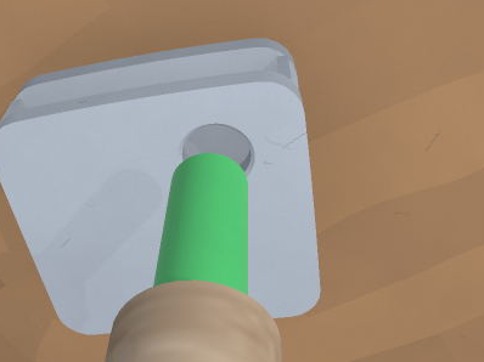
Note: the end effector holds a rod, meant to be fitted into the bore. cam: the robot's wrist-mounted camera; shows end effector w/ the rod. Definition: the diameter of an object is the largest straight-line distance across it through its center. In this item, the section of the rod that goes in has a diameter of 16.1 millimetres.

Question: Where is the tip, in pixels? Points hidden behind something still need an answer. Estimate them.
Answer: [209, 182]
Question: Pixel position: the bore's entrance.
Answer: [216, 157]
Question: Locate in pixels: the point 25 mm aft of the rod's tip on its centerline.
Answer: [203, 253]
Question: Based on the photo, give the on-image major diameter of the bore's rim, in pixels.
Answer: 69
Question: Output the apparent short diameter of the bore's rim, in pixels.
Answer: 58
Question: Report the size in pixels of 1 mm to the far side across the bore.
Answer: 3.2
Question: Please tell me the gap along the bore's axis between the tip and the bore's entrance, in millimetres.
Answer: 35.3
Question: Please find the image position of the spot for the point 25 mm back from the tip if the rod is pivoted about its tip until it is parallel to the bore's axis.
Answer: [205, 255]
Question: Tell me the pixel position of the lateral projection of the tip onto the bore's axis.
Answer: [212, 236]
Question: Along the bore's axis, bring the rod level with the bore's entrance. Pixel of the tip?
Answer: [213, 108]
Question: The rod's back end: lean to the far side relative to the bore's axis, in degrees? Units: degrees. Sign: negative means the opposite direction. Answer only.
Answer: -1
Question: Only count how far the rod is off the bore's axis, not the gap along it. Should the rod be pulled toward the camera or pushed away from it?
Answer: pushed
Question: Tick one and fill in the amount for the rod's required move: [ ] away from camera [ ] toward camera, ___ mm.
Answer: Away from camera, 14.4 mm
